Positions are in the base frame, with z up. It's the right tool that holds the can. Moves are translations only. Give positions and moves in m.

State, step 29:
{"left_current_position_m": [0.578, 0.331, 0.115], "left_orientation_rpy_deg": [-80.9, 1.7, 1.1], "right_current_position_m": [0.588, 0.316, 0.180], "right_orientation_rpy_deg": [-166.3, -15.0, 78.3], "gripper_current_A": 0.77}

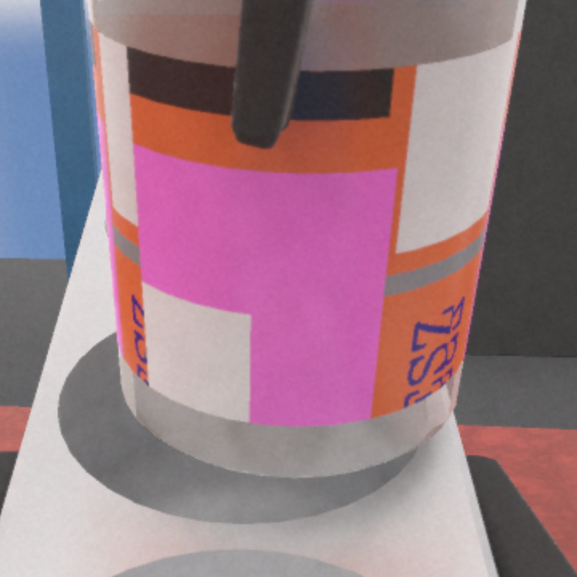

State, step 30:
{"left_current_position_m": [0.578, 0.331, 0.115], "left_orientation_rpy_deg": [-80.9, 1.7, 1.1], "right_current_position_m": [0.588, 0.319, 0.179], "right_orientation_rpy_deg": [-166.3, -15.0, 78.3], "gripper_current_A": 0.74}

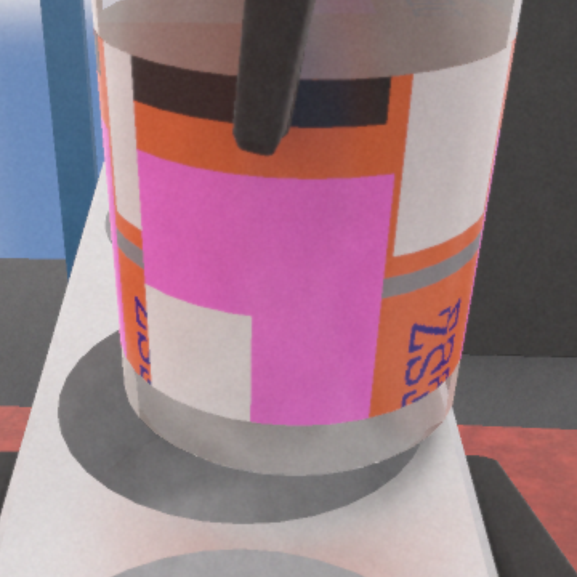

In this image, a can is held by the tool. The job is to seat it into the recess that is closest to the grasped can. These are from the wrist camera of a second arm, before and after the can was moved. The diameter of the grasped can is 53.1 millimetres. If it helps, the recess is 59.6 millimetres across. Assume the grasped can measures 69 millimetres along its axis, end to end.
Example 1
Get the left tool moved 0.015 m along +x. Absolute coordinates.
[0.593, 0.331, 0.115]
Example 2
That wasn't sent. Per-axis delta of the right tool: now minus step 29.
[0.000, 0.003, -0.001]
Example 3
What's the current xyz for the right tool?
[0.588, 0.319, 0.179]
